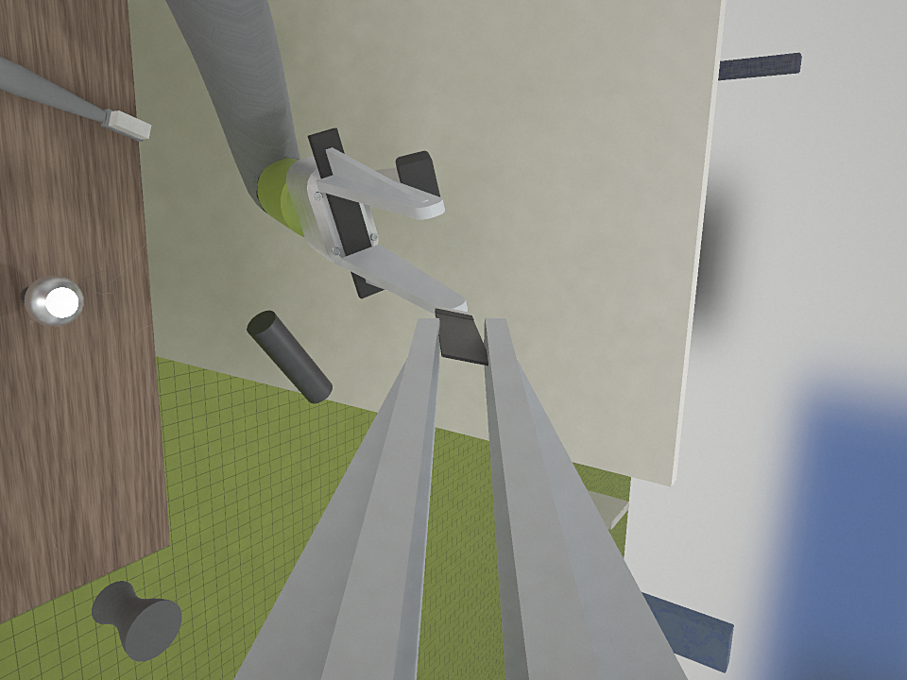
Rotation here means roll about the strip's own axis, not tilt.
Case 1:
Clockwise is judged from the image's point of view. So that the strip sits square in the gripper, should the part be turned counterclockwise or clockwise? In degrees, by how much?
Counterclockwise, 12°
